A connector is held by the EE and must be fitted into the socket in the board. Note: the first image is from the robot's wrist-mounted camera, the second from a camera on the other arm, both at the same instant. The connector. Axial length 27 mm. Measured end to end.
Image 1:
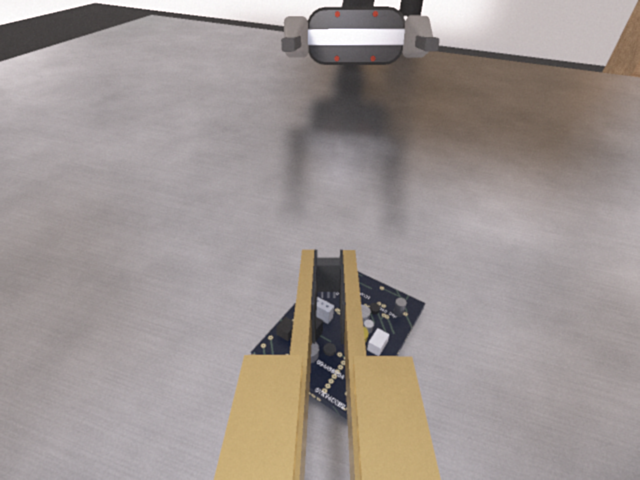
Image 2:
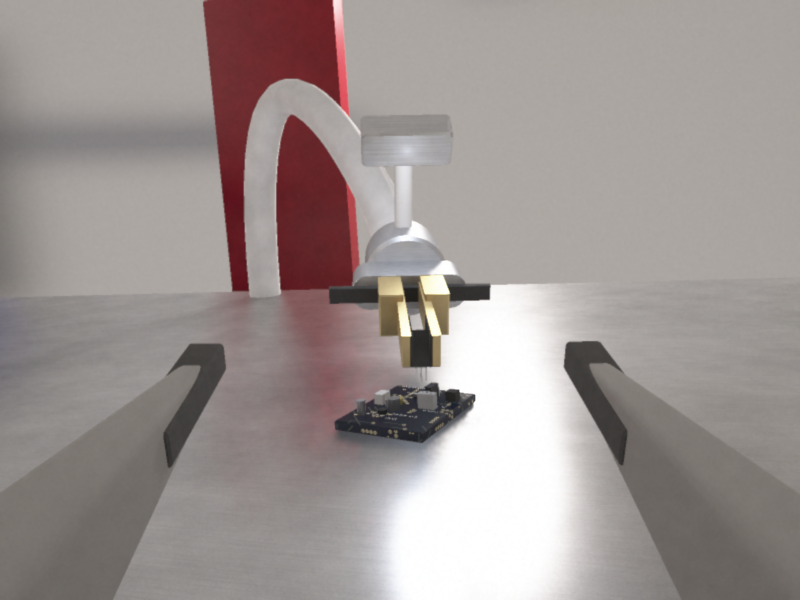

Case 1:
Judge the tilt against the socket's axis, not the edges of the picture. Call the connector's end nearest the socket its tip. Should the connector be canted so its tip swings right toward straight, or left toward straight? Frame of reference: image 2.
Right
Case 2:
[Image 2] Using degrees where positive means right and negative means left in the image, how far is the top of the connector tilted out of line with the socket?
2°
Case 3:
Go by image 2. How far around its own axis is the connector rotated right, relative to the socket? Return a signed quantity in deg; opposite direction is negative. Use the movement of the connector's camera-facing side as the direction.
32
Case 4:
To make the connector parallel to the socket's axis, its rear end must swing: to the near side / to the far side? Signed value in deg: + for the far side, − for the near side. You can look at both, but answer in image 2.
-12
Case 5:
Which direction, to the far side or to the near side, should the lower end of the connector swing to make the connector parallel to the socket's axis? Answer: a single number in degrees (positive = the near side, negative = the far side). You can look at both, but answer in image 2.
-12
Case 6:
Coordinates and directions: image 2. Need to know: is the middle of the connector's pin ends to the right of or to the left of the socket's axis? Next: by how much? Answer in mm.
2.4 mm left
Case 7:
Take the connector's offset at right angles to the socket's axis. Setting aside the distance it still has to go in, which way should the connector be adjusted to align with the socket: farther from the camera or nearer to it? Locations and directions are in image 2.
Nearer
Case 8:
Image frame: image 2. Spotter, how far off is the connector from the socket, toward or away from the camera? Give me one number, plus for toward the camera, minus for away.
-1.2 mm
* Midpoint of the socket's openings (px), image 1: [322, 303]
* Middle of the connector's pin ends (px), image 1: [328, 297]
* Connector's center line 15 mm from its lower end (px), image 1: [328, 278]
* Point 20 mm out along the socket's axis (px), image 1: [324, 271]
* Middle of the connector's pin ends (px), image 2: [421, 381]
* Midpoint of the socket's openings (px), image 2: [426, 392]
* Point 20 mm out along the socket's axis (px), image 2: [424, 355]
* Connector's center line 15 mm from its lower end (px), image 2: [420, 352]
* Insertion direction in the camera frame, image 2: [0.06, 0.99, 0.15]
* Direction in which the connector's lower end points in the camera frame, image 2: [0.02, 1.00, -0.05]
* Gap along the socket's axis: 5.9 mm
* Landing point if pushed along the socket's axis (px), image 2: [422, 392]
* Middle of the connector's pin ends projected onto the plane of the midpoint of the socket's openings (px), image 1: [327, 306]
